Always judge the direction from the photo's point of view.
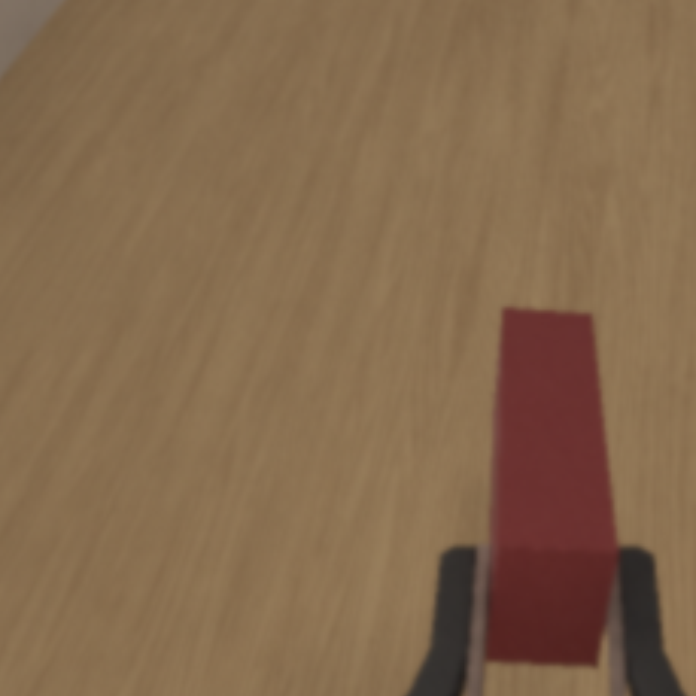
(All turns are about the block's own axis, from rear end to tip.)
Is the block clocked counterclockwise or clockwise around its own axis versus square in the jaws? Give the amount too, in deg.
Clockwise, 5°
